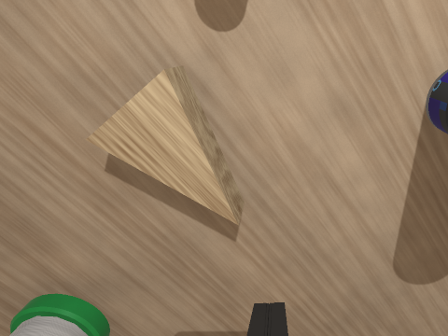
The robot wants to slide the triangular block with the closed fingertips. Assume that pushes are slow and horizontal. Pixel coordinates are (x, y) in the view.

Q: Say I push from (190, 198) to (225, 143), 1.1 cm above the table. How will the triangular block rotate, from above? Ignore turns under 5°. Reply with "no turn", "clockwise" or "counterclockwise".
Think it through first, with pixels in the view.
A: In the view, it goes mostly up.
The center of mass is at (175, 142). Projected to the push's height, it's at (178, 139).
The push's line passes right of the center of mass.
Pushing up, right of the center of mass, turns it counterclockwise.
Answer: counterclockwise
